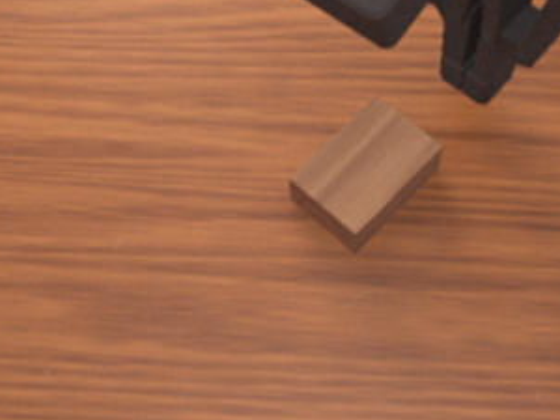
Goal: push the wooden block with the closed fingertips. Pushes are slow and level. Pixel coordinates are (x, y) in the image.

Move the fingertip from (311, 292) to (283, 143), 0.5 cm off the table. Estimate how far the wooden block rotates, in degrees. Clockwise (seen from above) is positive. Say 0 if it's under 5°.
33
